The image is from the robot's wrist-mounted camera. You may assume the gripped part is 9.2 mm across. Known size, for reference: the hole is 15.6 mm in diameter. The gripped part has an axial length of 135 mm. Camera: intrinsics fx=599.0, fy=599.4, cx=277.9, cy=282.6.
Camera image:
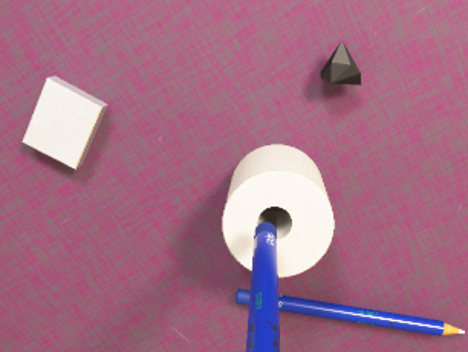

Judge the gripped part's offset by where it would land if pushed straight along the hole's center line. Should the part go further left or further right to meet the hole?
right
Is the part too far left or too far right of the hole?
left
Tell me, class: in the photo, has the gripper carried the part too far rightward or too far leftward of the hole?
It has carried it too far leftward.
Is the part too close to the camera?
Yes.
